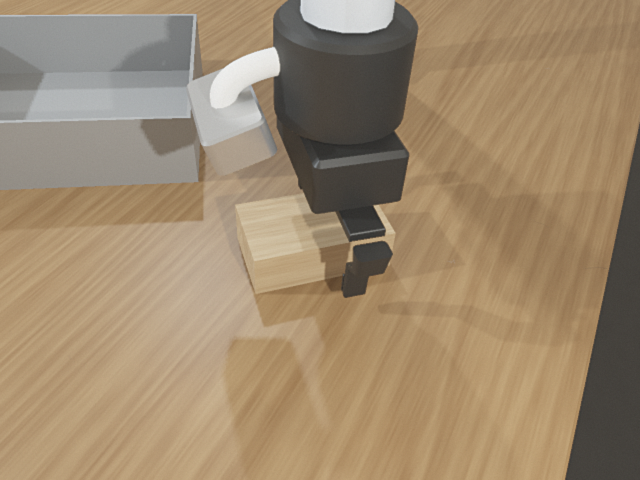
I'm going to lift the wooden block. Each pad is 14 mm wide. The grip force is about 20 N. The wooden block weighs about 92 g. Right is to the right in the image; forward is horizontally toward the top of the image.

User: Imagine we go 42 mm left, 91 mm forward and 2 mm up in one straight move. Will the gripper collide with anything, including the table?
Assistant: Yes.
